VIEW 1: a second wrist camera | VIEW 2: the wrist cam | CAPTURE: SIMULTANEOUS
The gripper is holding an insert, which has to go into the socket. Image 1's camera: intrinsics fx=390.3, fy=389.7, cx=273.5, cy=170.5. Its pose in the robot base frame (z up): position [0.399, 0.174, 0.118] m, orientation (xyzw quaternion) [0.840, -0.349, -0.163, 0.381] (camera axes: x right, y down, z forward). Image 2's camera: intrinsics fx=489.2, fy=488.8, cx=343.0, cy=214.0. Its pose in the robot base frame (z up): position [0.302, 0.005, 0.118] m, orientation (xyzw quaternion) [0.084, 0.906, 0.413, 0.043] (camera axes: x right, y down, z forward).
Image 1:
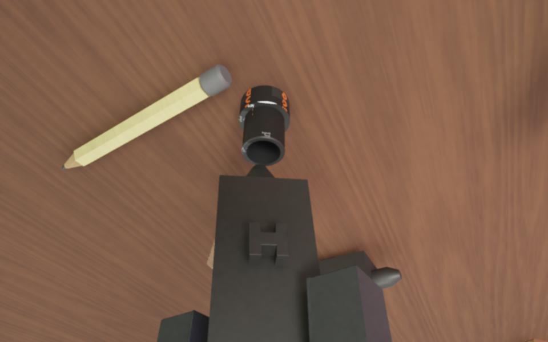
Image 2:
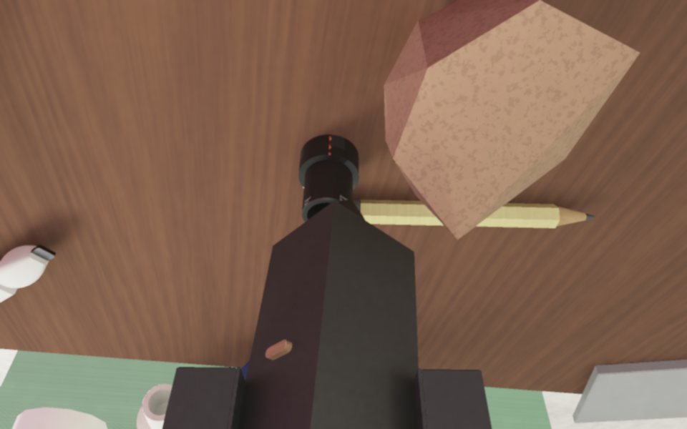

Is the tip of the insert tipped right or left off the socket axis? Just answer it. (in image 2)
right
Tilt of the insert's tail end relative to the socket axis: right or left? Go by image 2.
left
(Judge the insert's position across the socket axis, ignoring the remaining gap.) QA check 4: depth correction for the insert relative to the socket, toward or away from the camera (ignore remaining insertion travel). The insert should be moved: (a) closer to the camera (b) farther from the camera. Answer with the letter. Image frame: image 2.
b
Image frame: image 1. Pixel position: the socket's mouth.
[263, 152]
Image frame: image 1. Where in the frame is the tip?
[259, 169]
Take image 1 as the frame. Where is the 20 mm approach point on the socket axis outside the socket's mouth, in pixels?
[261, 199]
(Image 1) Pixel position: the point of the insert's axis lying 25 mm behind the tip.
[260, 227]
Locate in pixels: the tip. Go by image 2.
[346, 206]
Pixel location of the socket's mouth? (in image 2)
[327, 216]
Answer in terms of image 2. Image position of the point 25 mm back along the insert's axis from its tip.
[340, 281]
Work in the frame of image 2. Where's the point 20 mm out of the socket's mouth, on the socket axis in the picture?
[324, 273]
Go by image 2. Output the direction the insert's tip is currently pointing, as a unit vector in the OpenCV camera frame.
[0.07, -0.75, 0.66]
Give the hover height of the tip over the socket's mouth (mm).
0.9
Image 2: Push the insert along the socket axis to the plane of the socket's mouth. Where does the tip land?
[346, 203]
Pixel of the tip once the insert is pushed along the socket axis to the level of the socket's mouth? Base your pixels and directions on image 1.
[259, 167]
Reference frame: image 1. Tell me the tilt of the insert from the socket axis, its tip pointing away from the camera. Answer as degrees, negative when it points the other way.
1.9
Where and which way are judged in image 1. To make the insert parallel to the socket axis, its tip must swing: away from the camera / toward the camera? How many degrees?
1.9 deg toward
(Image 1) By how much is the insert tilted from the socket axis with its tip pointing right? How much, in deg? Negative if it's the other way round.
-2.7
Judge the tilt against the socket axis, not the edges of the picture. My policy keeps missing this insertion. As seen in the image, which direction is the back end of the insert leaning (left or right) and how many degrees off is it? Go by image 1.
Right, 2.7 degrees
